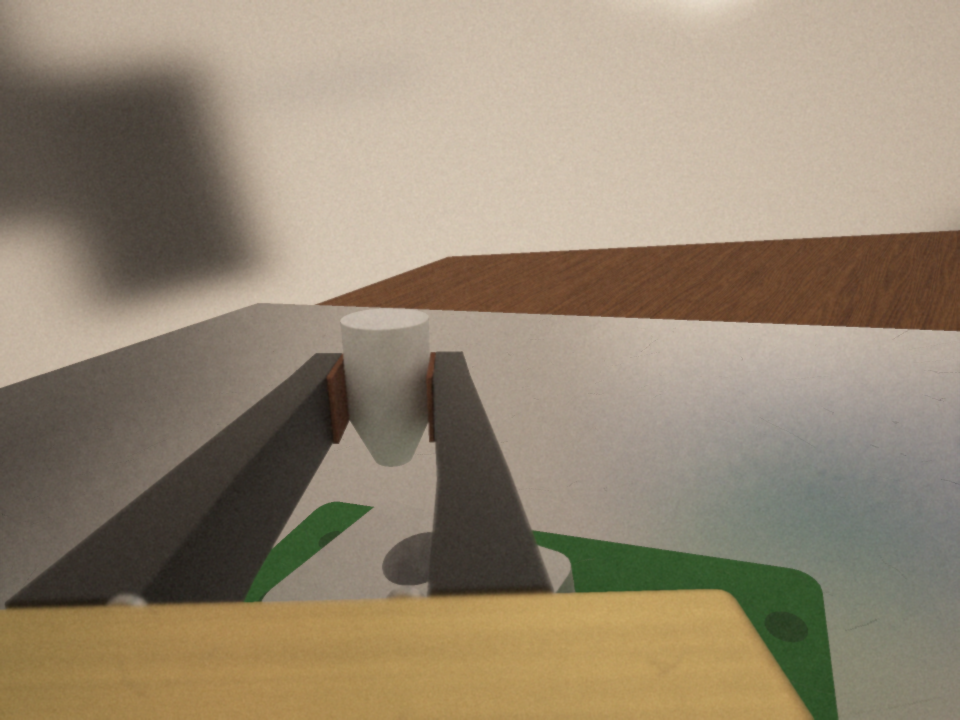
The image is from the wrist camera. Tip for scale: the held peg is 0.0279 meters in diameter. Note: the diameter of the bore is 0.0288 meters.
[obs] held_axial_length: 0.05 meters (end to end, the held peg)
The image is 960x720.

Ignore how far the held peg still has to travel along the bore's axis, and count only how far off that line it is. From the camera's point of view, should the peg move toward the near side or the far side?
Toward the near side.

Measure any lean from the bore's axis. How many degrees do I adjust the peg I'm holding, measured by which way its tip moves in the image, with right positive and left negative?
10°

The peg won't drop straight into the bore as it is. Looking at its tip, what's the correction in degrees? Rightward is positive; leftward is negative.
+10°

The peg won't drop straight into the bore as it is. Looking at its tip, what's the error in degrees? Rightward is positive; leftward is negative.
-10°

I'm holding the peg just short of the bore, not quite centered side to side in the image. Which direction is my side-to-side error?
Rightward.

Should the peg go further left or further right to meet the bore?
left

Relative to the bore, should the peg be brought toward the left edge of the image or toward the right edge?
It should be brought toward the left edge.
